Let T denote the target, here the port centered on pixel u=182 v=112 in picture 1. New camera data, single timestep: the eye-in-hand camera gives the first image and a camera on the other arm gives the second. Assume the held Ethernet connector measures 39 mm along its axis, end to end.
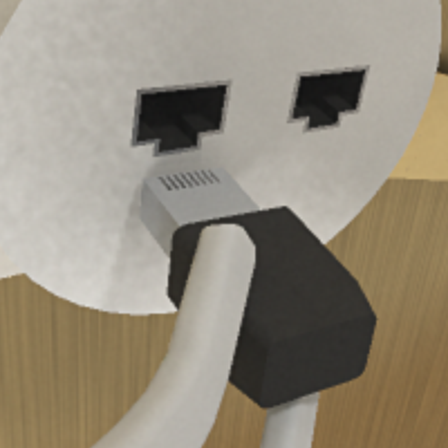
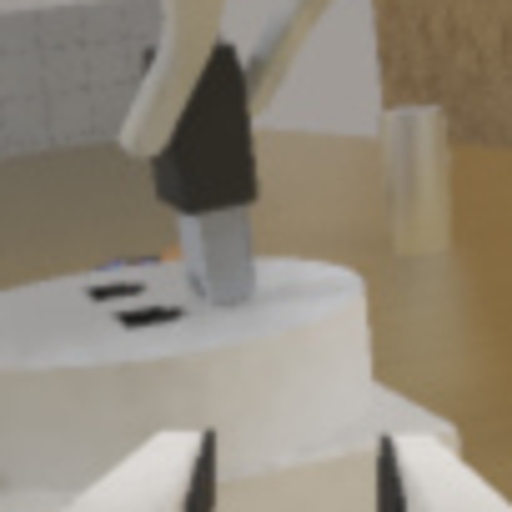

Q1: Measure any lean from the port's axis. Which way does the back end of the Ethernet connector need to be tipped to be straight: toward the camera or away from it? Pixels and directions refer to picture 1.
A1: The back end needs to be tipped away from the camera.

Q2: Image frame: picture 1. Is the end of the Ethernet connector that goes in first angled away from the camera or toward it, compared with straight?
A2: away

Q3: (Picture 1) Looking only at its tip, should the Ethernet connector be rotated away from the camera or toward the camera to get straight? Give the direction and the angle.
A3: Toward the camera, 5°

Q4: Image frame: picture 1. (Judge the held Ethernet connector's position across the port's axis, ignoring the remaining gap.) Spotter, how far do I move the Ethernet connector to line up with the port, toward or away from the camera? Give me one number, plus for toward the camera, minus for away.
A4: +9.6 mm

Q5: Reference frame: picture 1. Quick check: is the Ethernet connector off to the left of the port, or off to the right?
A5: It's off to the left.

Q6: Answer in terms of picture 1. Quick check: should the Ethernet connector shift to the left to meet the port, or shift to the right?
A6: It should shift to the right.

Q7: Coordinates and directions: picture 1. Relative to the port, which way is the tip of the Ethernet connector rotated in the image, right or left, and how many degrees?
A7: Right, 2 degrees

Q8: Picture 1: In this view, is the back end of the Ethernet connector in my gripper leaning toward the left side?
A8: Yes
